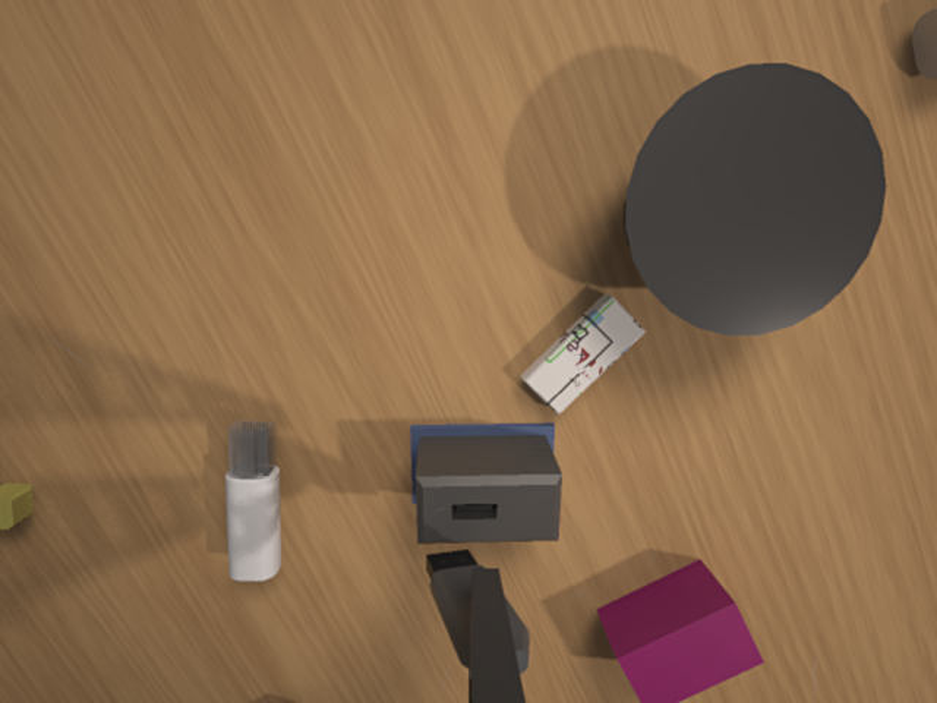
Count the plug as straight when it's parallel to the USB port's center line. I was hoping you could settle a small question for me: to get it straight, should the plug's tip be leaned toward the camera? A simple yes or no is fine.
Yes

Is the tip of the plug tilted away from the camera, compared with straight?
Yes

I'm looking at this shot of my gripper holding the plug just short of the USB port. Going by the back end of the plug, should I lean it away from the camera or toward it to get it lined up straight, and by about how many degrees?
Away from the camera, 11°

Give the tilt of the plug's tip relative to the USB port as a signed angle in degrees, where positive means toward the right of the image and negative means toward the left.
-14°

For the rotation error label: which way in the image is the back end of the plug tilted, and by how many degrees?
Right, 14°

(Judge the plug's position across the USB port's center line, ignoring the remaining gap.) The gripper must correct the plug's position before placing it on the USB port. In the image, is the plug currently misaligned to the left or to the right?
To the left

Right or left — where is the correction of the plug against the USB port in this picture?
Right

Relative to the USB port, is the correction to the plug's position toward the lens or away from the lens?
Toward the lens

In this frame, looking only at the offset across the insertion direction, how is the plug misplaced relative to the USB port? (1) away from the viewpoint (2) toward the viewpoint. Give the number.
1
